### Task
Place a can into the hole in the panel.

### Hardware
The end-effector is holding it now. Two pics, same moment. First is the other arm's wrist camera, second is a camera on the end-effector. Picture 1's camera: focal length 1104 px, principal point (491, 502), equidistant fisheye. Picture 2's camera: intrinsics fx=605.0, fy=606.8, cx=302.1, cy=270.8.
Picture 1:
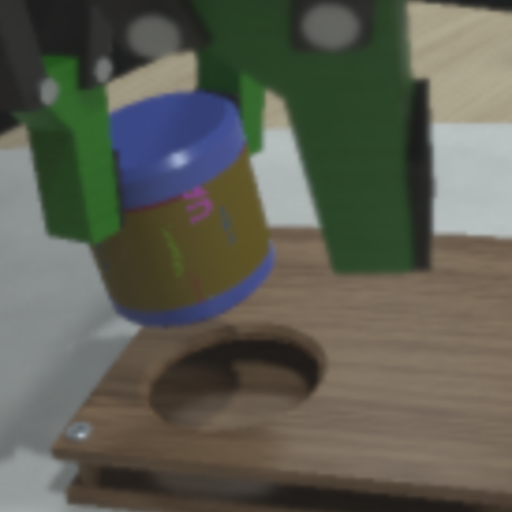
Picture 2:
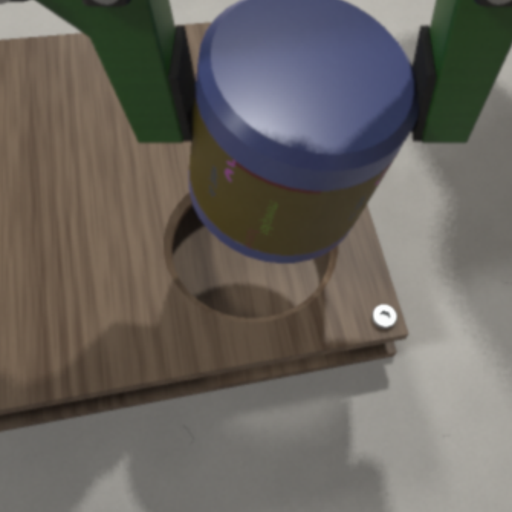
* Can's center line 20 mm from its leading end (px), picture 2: (292, 137)
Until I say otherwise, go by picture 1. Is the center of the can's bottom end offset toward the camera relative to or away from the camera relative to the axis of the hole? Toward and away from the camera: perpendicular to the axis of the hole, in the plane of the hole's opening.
Toward
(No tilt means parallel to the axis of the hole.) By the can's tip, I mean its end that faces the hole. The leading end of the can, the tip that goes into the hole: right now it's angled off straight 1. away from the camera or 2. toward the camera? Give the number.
1
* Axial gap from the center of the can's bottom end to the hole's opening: 29.0 mm
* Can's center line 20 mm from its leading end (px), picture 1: (170, 208)
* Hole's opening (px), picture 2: (252, 241)
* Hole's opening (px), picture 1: (232, 373)
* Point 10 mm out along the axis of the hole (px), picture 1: (226, 339)
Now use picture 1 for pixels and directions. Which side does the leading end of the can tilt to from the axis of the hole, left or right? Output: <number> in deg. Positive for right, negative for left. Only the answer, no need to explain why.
7
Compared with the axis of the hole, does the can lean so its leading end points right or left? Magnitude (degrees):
7 degrees right
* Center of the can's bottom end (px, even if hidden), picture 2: (275, 188)
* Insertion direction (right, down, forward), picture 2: [-0.09, 0.46, 0.88]
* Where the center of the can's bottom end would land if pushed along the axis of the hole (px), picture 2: (270, 249)
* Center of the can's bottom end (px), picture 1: (194, 280)
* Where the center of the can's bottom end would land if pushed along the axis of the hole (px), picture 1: (213, 382)
